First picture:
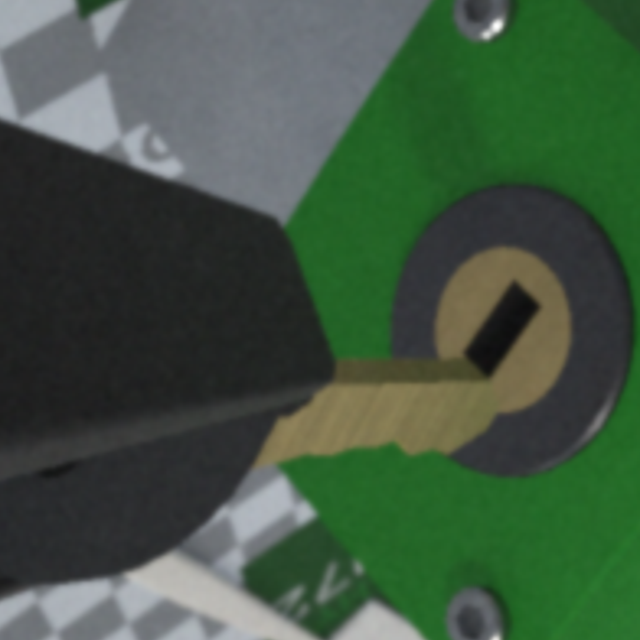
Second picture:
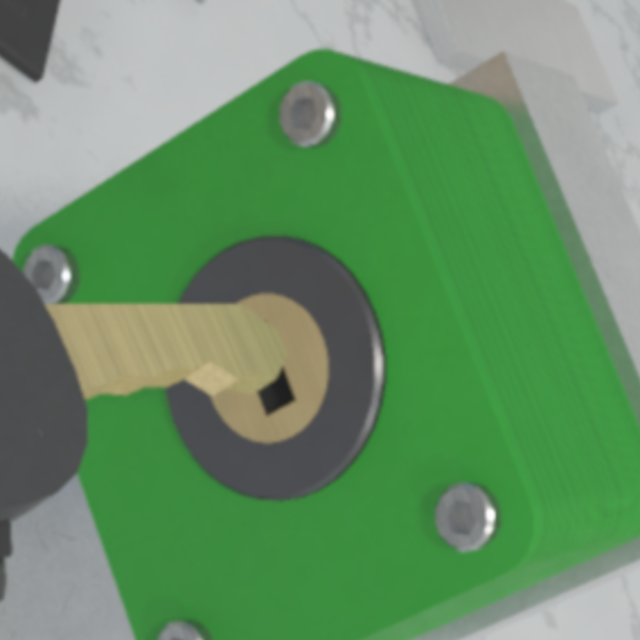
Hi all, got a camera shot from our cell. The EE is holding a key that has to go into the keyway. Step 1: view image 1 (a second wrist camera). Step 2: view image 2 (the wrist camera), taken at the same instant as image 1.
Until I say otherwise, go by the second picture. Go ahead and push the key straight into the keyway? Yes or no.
No. Turn the key 4° clockwise, as seen from its rear end. Move the key 0.15 cm toward the bottom of the picture and 0.72 cm away from the viewer. Then push it straight in.
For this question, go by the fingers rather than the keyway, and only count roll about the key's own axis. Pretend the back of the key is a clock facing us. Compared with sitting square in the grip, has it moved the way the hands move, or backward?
It has moved backward, 26°.
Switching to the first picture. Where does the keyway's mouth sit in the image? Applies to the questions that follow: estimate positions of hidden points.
(501, 330)
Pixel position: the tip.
(481, 406)
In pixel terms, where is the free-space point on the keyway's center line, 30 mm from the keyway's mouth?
(235, 317)
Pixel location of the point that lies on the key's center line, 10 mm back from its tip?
(393, 411)
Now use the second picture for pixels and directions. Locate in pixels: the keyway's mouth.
(266, 368)
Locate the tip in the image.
(270, 350)
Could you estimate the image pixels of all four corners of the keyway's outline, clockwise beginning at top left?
(236, 336), (266, 319), (296, 400), (266, 416)
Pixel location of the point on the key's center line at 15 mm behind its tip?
(140, 355)
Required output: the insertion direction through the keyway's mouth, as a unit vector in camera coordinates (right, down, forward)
[0.39, 0.00, 0.92]
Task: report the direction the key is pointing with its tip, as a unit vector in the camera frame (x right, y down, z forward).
[0.38, -0.02, 0.92]
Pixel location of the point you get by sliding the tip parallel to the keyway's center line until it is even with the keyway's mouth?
(335, 350)
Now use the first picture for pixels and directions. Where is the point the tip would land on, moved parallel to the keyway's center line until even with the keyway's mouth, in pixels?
(548, 405)
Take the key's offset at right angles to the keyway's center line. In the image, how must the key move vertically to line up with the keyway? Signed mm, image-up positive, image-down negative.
+5.8 mm
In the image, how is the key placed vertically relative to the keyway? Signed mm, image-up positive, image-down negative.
-5.8 mm
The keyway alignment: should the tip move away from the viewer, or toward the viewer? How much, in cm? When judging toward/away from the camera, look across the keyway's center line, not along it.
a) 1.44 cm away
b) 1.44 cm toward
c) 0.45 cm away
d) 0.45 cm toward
c
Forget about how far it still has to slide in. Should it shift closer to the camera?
No
